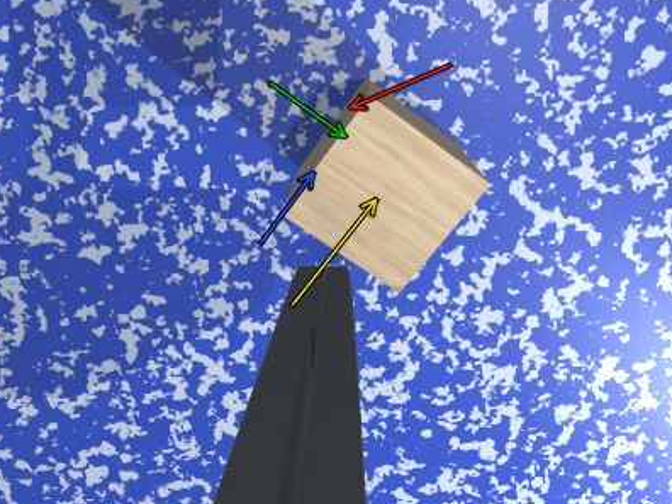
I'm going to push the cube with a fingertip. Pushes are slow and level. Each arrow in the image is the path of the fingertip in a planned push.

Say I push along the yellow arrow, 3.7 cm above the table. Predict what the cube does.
It slides along with almost no turn.
